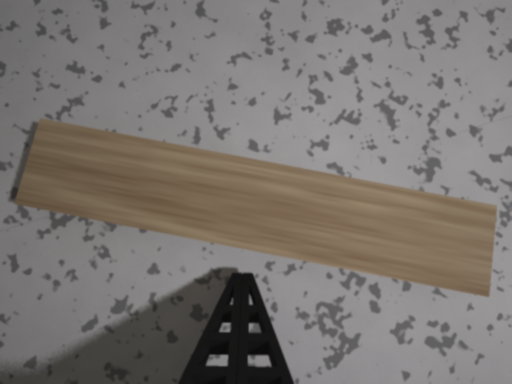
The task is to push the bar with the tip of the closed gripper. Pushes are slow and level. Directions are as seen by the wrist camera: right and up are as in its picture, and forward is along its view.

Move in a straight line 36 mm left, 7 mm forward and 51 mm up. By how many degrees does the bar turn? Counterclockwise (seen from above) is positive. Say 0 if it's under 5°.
-15

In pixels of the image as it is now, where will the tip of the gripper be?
(169, 168)

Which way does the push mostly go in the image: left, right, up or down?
up

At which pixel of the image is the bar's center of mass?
(256, 206)
